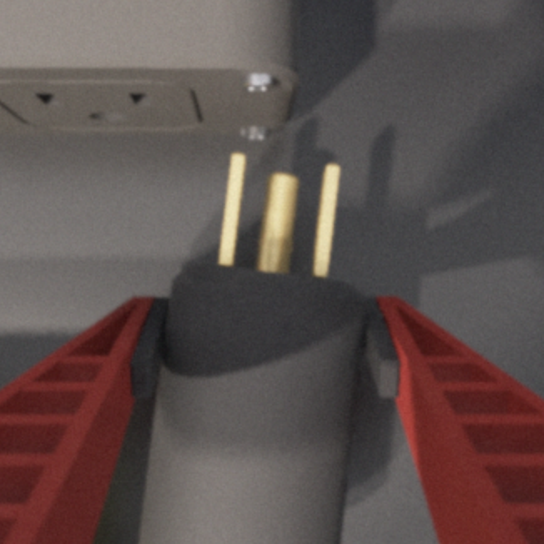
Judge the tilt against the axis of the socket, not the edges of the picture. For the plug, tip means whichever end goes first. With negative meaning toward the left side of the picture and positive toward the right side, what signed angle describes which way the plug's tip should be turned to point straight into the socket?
-6.9°
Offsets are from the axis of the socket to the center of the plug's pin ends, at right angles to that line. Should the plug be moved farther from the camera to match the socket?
Yes
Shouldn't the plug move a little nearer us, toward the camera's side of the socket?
No
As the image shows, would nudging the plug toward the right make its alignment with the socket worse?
Yes
